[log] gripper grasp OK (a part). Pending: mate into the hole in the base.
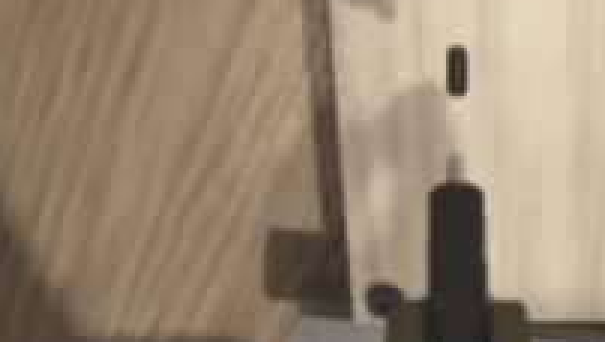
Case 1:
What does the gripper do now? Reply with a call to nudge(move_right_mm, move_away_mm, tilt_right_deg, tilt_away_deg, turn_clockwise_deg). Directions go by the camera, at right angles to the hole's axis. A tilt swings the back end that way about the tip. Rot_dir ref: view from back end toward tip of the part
nudge(0.3, 0.0, 0, 0, 0)

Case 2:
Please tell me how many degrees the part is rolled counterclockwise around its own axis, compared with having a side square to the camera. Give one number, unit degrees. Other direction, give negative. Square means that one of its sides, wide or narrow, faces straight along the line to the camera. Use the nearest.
0.1

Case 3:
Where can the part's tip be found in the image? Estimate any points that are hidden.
(456, 178)

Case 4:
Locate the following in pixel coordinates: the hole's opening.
(457, 71)

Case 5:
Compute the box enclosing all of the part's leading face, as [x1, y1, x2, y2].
[446, 152, 466, 203]

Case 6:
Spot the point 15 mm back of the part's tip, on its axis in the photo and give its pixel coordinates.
(457, 254)

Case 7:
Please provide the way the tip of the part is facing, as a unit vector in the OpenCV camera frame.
[-0.01, -0.64, 0.77]

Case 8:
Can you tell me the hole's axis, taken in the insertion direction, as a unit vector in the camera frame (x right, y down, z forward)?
[-0.01, -0.64, 0.77]

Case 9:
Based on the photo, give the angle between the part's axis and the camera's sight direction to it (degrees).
37.4

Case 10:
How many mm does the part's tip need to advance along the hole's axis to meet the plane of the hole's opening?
25.1 mm

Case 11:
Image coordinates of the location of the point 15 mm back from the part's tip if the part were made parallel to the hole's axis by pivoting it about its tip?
(457, 254)

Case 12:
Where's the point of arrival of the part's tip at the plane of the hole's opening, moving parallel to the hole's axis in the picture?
(455, 71)
